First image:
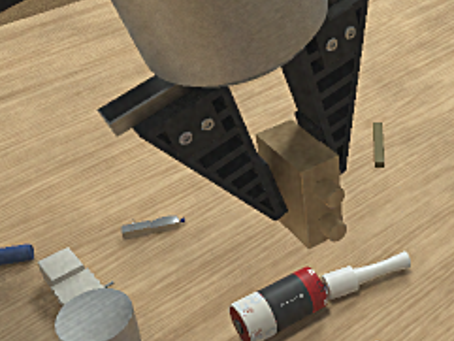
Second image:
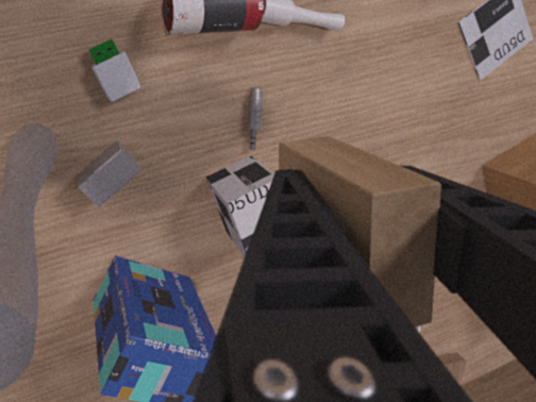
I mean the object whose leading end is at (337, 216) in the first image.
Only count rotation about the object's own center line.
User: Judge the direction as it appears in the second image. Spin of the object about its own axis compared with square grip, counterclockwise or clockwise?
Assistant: Counterclockwise
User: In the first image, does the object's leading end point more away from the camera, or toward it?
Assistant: Toward
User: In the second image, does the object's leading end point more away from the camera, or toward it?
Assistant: Away
